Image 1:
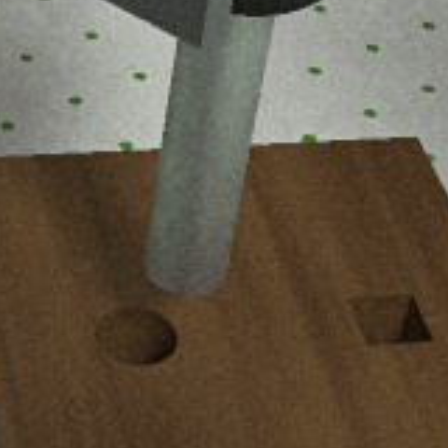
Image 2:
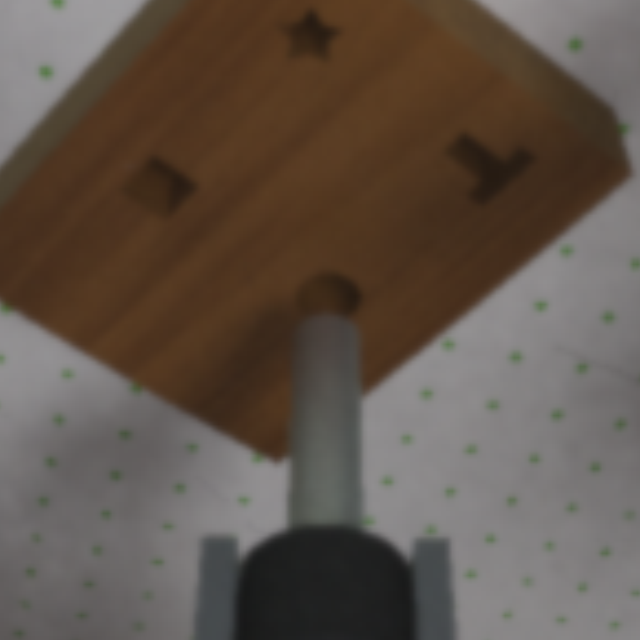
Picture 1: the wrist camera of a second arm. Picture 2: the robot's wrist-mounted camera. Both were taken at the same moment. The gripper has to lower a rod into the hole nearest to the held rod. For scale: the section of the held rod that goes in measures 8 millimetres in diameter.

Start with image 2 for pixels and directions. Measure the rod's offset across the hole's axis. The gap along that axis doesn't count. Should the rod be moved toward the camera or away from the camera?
away from the camera
